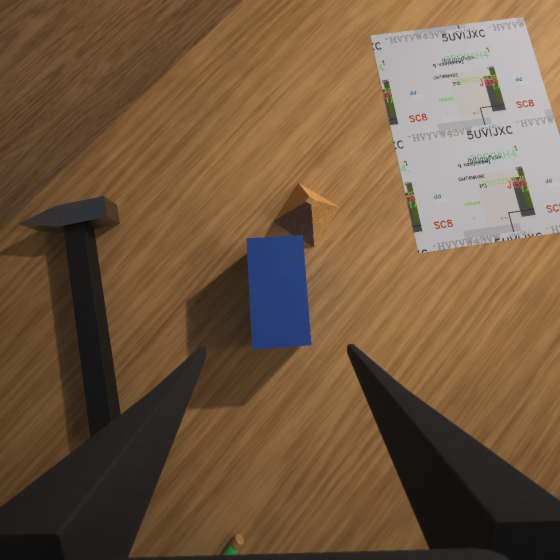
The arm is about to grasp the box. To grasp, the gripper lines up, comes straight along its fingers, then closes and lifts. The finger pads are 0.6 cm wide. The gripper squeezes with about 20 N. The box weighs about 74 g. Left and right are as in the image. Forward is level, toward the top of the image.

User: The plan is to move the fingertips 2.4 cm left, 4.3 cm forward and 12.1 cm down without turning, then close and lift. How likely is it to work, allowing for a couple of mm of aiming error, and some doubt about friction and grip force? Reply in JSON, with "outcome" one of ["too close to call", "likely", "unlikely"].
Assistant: {"outcome": "unlikely"}

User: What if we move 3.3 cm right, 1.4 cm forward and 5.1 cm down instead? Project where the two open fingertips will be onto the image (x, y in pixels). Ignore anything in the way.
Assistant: (266, 323) and (371, 322)

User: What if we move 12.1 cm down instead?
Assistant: (237, 335) and (316, 333)

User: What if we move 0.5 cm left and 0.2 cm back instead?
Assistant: (197, 353) and (338, 351)

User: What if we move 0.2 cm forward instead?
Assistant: (206, 346) and (347, 344)

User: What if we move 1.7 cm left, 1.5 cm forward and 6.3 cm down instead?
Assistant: (206, 322) and (306, 320)

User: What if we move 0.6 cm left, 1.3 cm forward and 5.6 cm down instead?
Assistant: (218, 324) and (321, 322)

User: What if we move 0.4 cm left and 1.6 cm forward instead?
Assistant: (200, 322) and (339, 320)

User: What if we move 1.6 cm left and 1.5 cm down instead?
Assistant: (187, 347) and (315, 345)
